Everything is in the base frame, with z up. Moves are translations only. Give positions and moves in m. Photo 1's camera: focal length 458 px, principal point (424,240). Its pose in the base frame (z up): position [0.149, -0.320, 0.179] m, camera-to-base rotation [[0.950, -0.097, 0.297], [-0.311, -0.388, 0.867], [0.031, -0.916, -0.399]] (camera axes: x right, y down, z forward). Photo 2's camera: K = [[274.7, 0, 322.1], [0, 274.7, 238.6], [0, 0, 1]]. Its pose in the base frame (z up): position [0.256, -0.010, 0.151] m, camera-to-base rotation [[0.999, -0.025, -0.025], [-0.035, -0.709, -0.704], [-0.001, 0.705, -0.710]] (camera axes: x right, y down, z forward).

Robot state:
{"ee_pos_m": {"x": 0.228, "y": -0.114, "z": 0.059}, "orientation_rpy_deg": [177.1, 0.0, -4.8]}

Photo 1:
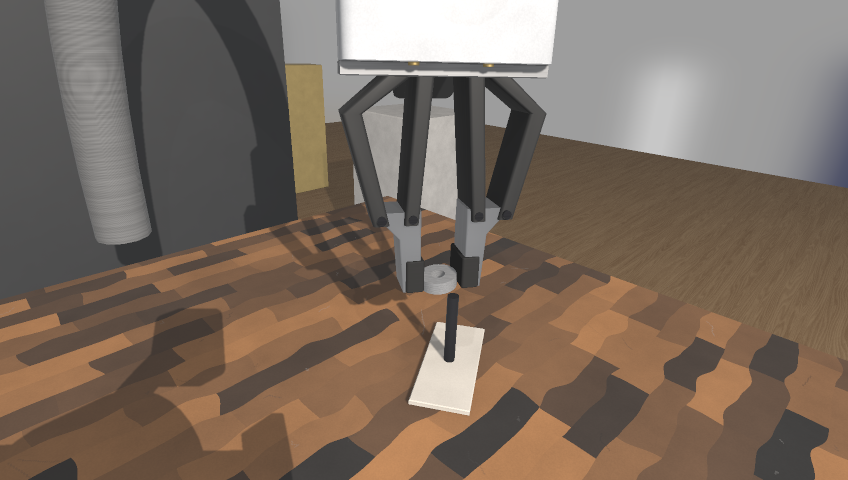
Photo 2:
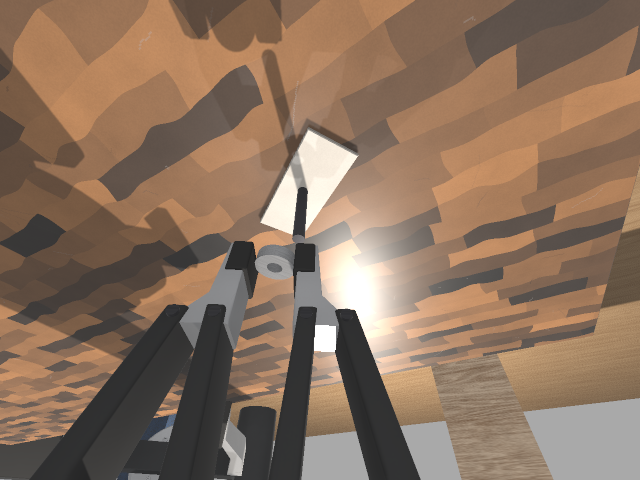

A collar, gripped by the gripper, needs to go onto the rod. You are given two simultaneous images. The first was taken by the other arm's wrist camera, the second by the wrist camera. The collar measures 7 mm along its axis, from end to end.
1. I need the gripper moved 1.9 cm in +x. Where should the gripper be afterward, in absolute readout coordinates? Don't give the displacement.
{"x": 0.247, "y": -0.114, "z": 0.059}
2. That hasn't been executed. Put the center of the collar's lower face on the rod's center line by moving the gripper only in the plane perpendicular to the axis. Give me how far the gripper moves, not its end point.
{"x": 0.010, "y": 0.003, "z": 0.000}
